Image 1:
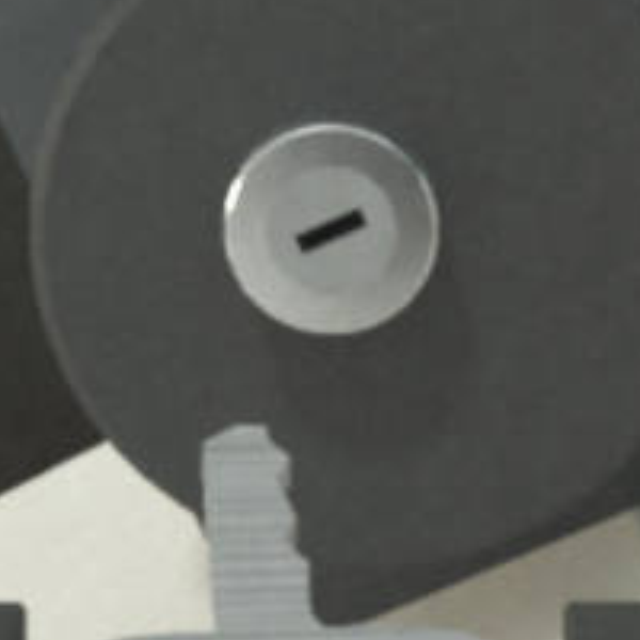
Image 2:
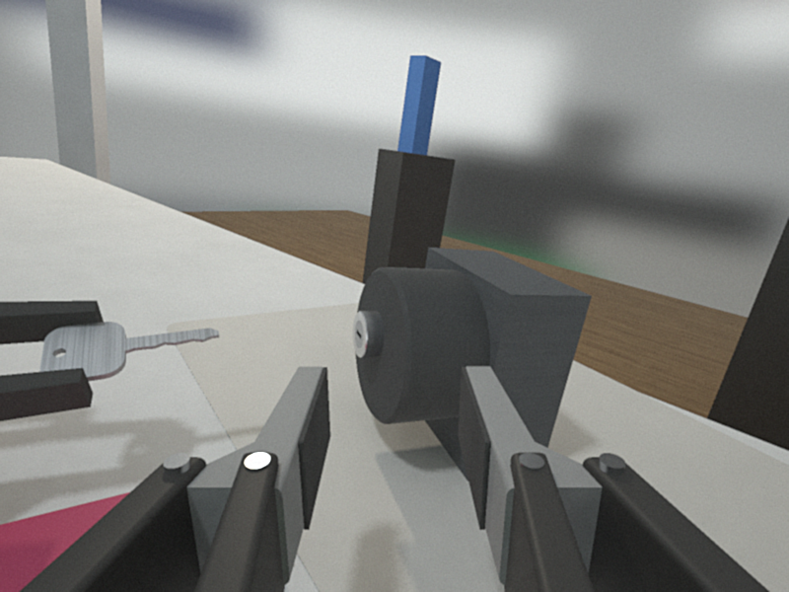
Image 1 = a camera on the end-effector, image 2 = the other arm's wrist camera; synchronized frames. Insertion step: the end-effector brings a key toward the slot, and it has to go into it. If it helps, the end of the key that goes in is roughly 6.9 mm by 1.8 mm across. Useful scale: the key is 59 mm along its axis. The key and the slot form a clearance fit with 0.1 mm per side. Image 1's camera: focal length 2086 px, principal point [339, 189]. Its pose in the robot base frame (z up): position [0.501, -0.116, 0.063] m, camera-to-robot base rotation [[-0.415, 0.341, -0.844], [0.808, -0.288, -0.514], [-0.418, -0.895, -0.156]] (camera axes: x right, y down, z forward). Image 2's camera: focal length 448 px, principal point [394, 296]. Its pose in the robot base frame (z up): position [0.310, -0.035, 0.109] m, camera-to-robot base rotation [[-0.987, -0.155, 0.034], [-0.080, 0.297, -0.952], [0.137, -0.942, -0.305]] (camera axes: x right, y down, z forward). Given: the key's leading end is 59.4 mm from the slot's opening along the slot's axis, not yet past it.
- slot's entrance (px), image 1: [330, 231]
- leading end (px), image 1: [250, 437]
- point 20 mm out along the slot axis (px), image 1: [323, 276]
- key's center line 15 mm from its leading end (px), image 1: [261, 520]
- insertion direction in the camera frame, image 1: [0.03, -0.18, 0.98]
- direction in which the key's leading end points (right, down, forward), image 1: [-0.09, -0.23, 0.97]
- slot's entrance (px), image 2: [359, 334]
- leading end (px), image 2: [219, 334]
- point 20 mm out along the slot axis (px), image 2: [315, 335]
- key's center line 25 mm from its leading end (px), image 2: [151, 343]
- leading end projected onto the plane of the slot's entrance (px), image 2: [356, 331]
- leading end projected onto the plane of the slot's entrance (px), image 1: [292, 256]
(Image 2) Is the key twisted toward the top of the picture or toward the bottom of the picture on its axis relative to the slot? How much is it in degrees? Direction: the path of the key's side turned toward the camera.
25° down
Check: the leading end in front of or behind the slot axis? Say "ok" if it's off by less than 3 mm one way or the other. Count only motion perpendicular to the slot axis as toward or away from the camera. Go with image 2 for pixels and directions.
behind
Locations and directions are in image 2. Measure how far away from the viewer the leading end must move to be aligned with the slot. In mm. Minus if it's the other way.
-4.4
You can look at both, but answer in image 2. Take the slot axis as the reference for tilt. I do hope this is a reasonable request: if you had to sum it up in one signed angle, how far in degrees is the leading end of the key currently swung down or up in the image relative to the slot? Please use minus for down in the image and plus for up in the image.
+7°
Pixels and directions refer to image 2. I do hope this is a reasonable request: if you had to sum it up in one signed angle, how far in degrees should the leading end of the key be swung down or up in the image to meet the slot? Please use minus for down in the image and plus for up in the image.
-7°
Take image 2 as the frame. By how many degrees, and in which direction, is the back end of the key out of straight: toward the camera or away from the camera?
2°, toward the camera
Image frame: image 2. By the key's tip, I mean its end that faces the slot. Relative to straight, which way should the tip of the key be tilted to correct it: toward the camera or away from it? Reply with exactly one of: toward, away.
toward
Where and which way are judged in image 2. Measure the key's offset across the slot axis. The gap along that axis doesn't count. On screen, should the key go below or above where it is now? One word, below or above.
below
